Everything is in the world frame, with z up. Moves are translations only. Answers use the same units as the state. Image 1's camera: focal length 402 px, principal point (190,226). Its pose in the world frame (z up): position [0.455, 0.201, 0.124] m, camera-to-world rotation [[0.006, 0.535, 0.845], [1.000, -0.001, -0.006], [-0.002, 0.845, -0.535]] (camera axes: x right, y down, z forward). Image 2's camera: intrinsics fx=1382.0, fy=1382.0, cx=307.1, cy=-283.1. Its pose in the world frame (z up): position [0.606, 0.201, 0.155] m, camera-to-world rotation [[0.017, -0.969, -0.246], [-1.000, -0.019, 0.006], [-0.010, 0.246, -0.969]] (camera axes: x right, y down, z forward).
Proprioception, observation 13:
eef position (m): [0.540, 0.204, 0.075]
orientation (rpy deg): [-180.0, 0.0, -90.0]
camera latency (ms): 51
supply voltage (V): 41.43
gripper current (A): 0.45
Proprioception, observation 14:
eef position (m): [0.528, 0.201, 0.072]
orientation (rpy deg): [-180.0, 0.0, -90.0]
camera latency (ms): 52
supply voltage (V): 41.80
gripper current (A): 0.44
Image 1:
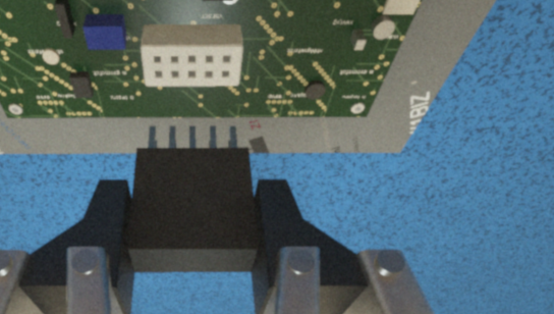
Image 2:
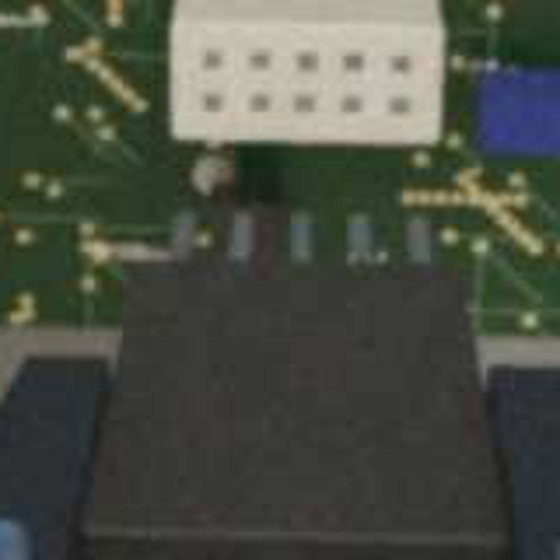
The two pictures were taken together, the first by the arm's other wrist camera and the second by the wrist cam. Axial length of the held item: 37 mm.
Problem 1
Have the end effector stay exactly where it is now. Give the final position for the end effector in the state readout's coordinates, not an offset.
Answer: [0.528, 0.201, 0.072]
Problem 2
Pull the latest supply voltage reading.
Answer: 41.80 V
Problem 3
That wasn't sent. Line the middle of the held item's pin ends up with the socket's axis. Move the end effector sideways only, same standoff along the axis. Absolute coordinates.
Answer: [0.528, 0.201, 0.072]
